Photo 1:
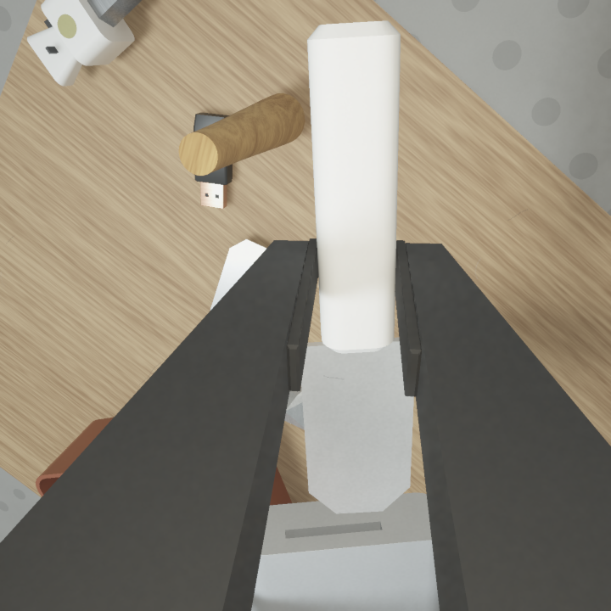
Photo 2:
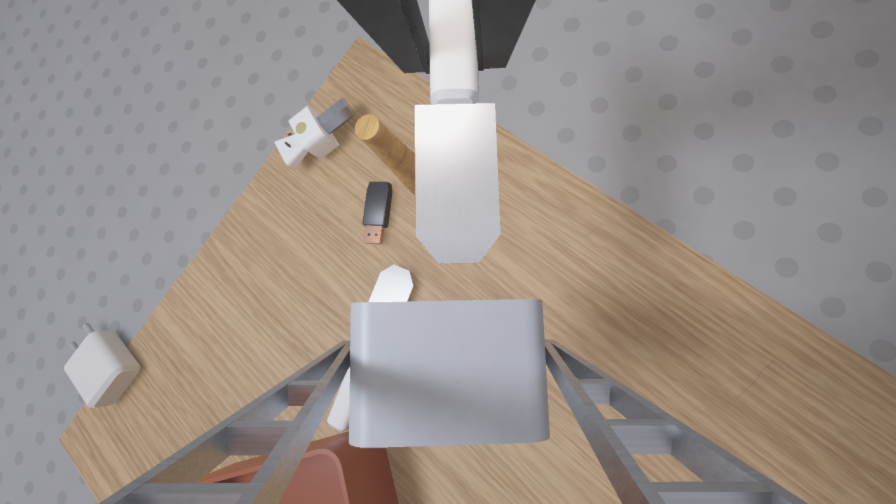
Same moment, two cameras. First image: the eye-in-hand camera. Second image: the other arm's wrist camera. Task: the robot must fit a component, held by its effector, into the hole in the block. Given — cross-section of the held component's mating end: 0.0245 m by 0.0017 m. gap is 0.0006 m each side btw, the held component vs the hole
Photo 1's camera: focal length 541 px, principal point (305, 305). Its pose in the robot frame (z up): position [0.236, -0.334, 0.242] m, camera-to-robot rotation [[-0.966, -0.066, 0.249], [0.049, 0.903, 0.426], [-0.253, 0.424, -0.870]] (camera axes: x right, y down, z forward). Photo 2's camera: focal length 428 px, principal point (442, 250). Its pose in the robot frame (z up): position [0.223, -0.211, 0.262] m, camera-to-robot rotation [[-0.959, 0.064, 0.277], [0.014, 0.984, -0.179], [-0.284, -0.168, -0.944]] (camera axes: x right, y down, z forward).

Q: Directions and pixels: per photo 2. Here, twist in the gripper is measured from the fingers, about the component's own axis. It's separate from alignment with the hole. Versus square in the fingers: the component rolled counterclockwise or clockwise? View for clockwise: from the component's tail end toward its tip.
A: counterclockwise

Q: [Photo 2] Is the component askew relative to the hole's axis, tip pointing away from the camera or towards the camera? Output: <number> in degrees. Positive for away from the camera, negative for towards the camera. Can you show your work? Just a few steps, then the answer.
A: Tip at (458, 263)
50 mm back along its center line: (454, 102)
If it were straight, that would be at (454, 102)
The difference has a component of 0.0 px towards the camera
At about 1.63 px/mm, that's 0.0 / 1.63 = 0.0 mm
Its tail end leans asin(0.0 / 50) = 0° that way
So: 0

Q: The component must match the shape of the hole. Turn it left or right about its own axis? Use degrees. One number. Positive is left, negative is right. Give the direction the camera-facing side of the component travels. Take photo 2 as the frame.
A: -3

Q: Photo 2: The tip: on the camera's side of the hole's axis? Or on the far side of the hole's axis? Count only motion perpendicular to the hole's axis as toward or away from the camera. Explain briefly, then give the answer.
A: Photo 2: tip at (458, 263), hole at (437, 301)
Photo 1: tip at (359, 511), hole at (333, 529)
Let g be the gap along the axis, d the offset away from photo 2's camera, and s the offset to the right in photo 2
s ≈ 6.5 mm
In photo 2 it looks 10.9 mm out along the axis: 1.0 g - 0.04 d = 10.9
In photo 1 it looks 4.1 mm out along the axis: 0.66 g + 0.75 d + 0.02 s = 4.1
Solving: g = 10.7 mm, d = -4.2 mm
So: camera's side
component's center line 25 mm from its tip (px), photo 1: (358, 432)
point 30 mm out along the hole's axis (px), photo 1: (329, 441)
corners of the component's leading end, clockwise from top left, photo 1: (336, 511), (382, 508), (382, 511), (336, 513)
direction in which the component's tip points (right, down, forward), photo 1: [0.05, 0.89, 0.44]
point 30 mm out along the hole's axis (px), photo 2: (435, 203)
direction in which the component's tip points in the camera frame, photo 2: [0.02, 0.99, -0.16]
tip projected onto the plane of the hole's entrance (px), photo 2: (459, 300)
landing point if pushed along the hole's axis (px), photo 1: (359, 541)
